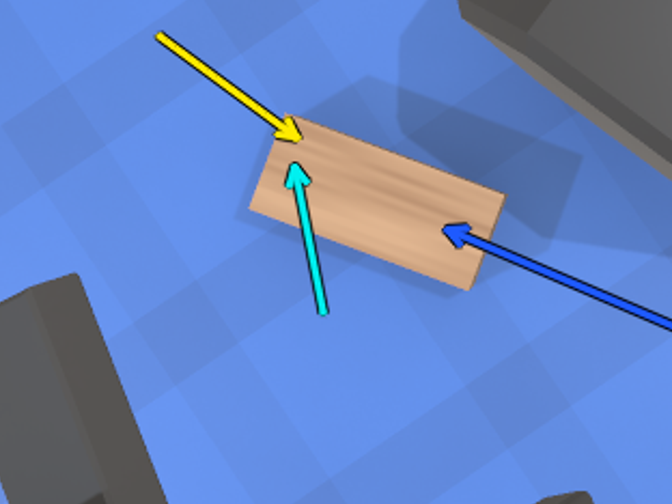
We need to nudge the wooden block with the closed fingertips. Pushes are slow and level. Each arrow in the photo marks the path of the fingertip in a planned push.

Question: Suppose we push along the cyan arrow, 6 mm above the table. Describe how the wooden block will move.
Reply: It slides, and turns clockwise by about 30° (seen from above).
